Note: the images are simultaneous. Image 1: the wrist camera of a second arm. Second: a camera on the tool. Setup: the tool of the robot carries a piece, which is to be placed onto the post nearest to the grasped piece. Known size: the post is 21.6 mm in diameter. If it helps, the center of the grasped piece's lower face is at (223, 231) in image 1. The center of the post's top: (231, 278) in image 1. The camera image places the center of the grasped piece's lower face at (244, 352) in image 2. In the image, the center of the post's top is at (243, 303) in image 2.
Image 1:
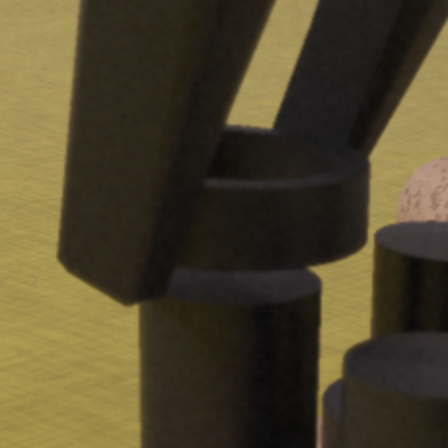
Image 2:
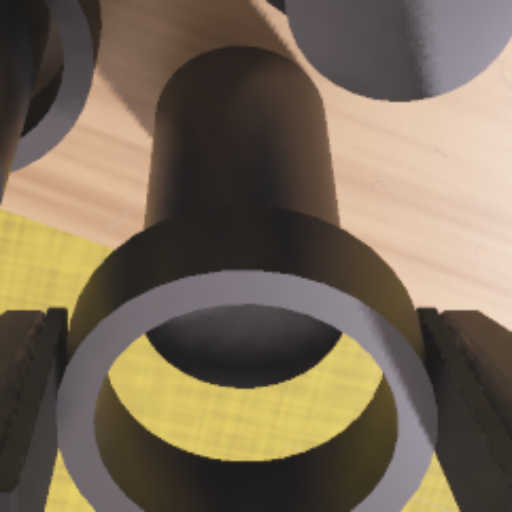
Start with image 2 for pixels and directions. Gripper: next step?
It's lined up and straight, so push it straight on.
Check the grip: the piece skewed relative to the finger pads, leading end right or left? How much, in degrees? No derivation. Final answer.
right, 2°
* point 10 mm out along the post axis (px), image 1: (232, 198)
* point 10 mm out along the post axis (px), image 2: (244, 375)
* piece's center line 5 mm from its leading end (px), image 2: (244, 389)
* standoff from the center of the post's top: 0.0057 m
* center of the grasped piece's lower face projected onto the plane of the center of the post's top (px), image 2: (243, 312)
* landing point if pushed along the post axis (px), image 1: (223, 276)
